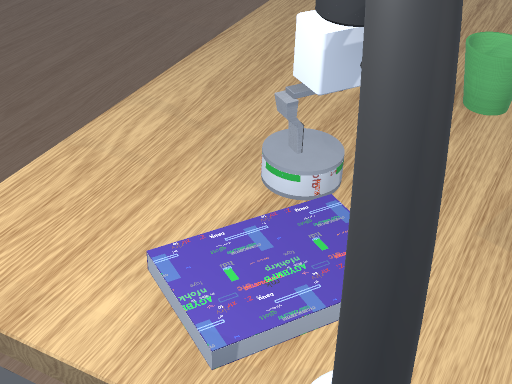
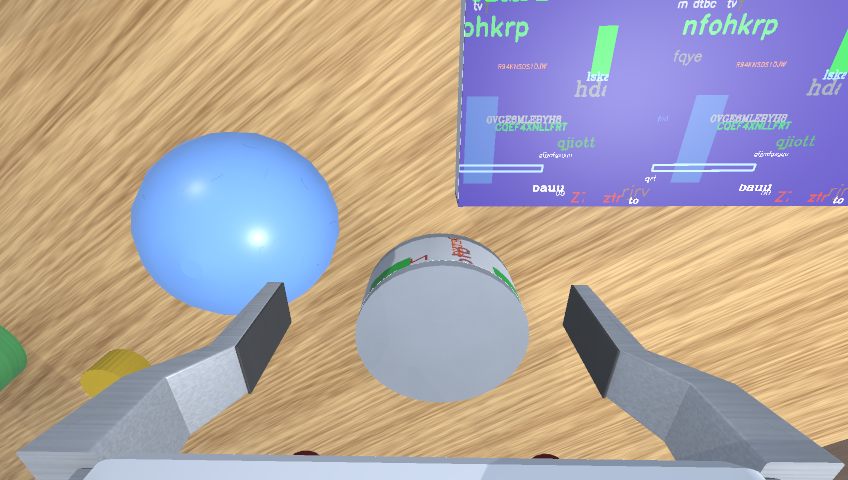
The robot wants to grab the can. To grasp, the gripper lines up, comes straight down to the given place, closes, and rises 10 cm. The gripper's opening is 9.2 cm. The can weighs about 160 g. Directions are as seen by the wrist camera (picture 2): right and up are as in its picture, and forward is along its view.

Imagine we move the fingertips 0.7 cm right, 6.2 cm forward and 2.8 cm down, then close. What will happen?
It's held firmly, and lifts cleanly.

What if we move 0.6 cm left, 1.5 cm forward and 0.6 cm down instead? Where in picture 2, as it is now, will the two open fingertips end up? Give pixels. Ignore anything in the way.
(287, 312) and (533, 314)

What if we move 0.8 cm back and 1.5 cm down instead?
(277, 356) and (577, 359)

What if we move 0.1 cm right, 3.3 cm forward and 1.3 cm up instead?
(321, 257) and (537, 259)

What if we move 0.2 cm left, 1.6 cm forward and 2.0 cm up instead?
(298, 242) and (543, 244)

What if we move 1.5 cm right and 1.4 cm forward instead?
(344, 295) and (591, 297)

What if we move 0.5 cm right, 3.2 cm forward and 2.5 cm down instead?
(330, 346) and (547, 349)

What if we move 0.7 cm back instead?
(279, 306) and (575, 309)

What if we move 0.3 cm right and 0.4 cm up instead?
(298, 291) and (576, 294)
